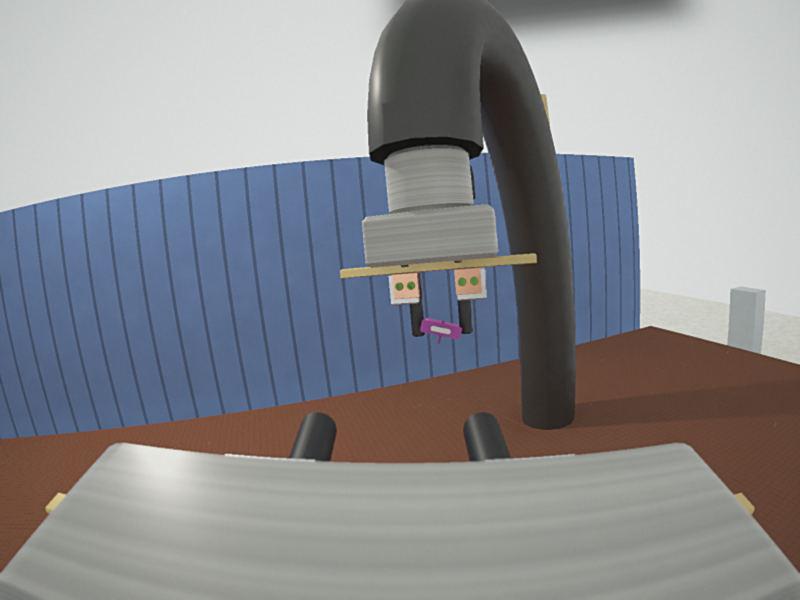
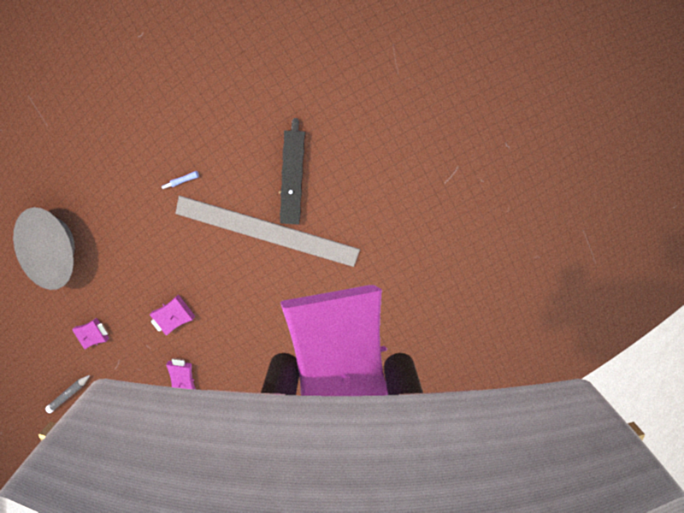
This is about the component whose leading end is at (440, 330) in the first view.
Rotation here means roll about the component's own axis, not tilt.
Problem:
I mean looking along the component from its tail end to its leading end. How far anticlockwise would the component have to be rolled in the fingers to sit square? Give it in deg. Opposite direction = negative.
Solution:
-16
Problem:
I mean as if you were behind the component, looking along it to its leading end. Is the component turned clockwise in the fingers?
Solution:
no
